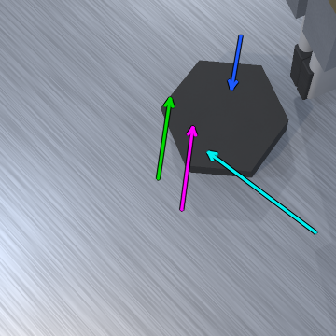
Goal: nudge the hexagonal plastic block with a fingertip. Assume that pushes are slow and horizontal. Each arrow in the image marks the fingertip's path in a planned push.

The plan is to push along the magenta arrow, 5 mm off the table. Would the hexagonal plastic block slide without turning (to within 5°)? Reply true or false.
false

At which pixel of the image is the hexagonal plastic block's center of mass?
(225, 119)

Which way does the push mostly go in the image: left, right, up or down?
up

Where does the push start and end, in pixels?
From (181, 209) to (192, 127)
